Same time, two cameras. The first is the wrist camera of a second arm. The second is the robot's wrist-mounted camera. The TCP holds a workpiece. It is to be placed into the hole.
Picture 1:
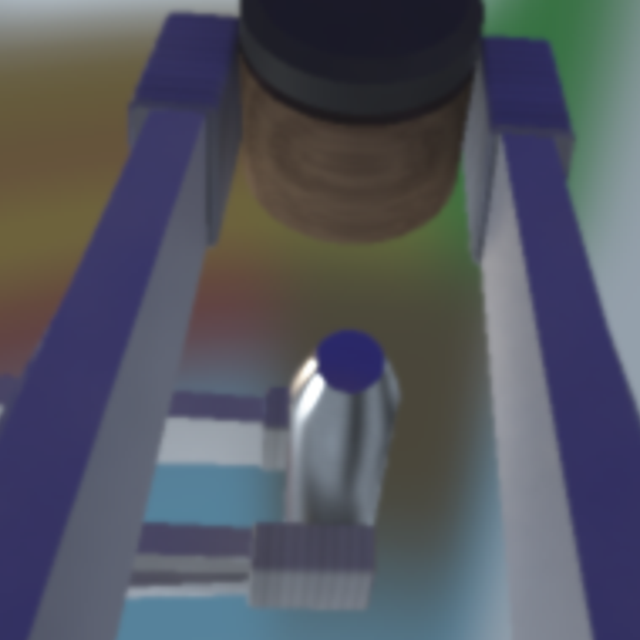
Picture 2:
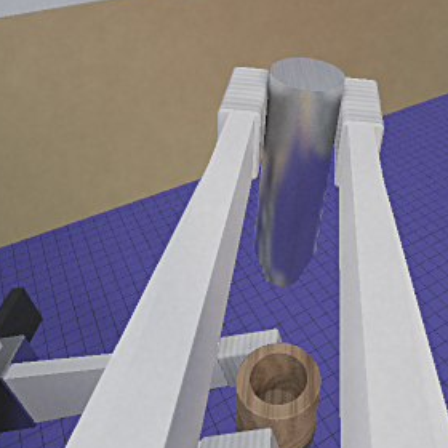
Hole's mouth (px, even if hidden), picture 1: [351, 161]

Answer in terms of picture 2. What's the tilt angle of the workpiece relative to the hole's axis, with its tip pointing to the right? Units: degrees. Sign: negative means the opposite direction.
-3

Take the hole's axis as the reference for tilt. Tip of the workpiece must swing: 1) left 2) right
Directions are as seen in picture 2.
2
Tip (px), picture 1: [349, 361]
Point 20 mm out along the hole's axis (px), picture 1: [344, 263]

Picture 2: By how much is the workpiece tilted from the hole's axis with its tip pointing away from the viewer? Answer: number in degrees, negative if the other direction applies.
1
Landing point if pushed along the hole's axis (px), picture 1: [365, 168]
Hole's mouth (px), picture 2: [278, 377]

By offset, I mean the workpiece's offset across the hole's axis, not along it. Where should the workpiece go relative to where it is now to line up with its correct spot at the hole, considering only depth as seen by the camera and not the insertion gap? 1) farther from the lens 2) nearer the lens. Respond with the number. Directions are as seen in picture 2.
2
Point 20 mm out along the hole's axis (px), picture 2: [281, 332]

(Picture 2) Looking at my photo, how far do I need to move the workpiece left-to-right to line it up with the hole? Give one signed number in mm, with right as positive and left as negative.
+1.0 mm
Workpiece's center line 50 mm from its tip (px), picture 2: [303, 110]
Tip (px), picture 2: [281, 271]
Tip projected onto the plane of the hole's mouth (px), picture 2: [275, 372]

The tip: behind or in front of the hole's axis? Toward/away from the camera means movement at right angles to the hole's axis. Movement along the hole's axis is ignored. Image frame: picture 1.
In front
